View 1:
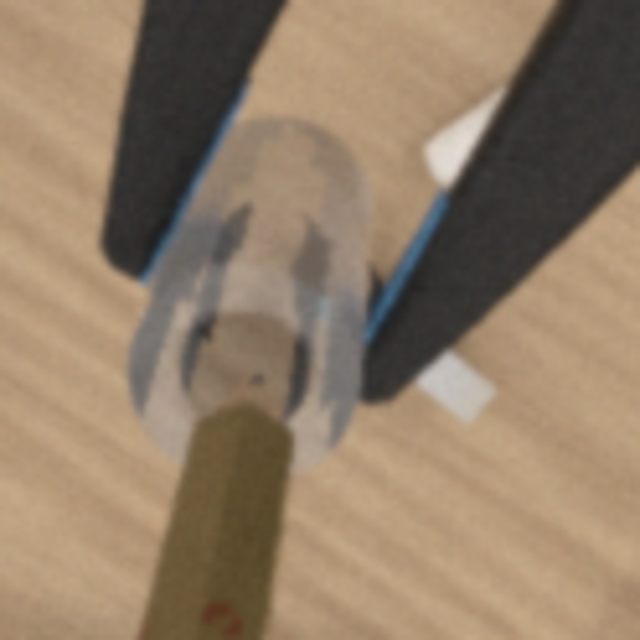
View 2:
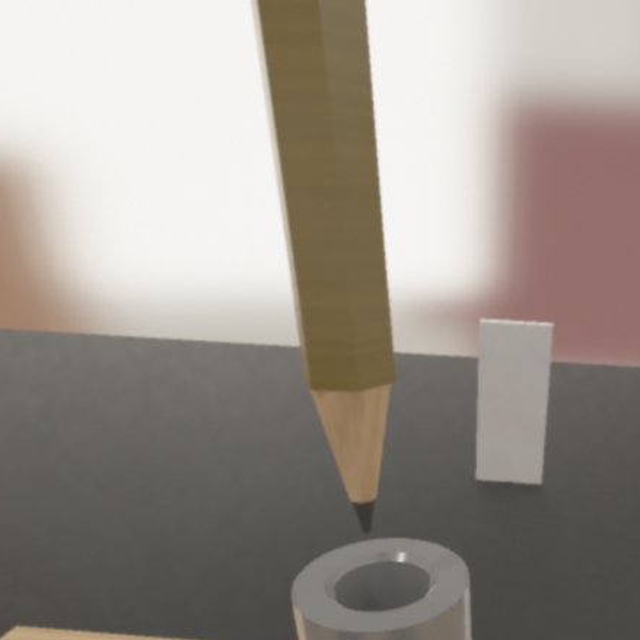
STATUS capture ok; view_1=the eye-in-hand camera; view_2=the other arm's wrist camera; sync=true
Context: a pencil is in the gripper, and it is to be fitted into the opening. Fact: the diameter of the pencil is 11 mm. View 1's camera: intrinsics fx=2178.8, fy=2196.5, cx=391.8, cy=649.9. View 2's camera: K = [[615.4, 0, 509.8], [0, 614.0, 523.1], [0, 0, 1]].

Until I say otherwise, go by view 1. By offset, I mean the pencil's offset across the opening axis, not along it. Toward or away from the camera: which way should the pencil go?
Away from the camera

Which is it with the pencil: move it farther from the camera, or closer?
Move it farther from the camera, 4.0 mm.

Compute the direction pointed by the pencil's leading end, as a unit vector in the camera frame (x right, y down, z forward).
[0.02, -0.46, 0.89]

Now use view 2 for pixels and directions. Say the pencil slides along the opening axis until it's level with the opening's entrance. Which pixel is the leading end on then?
(374, 595)

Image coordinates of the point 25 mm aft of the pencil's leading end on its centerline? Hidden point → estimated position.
(345, 335)

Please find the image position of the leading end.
(366, 531)

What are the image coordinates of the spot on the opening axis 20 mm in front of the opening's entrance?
(368, 448)

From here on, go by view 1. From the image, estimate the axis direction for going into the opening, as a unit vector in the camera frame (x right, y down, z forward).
[0.02, -0.46, 0.89]

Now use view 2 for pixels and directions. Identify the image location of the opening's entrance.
(382, 579)

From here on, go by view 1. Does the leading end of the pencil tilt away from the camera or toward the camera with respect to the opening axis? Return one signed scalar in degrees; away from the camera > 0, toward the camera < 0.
0

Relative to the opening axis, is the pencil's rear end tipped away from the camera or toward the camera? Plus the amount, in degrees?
0°

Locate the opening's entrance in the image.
(243, 377)

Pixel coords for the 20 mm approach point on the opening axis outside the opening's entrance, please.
(228, 448)

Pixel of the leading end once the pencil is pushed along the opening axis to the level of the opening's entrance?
(265, 345)

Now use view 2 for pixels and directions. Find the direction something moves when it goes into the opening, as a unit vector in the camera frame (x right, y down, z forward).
[0.00, 0.89, 0.45]

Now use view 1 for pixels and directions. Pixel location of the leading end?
(258, 379)

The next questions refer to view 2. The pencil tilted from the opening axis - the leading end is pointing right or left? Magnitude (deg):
0°
